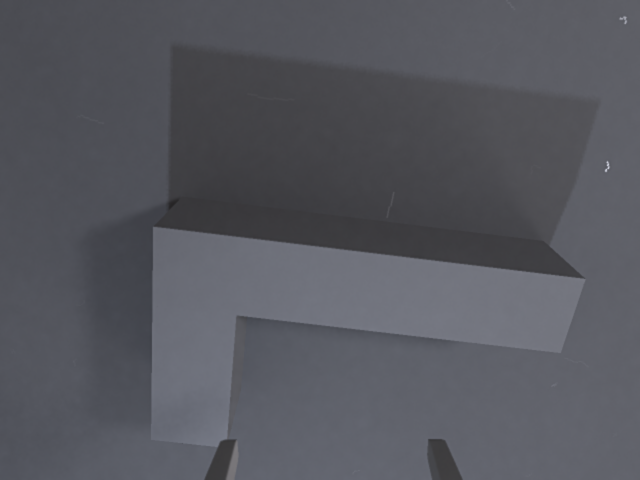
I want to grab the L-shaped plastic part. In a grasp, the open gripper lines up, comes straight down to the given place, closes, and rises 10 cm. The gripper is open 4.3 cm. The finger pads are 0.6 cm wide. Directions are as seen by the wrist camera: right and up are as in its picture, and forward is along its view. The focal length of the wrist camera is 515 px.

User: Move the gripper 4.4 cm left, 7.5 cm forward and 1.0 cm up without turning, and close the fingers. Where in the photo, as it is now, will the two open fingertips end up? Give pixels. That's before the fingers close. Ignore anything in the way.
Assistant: (152, 339) and (267, 338)

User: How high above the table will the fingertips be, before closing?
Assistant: 1.7 cm

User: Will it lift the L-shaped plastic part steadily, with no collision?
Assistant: Yes
